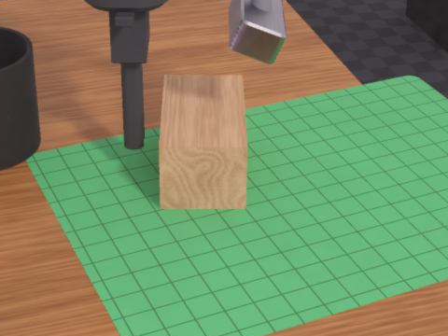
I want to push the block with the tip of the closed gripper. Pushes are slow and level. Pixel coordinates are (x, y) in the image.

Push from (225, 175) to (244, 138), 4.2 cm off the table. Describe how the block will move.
It slides, and turns counterclockwise by about 20° (seen from above).
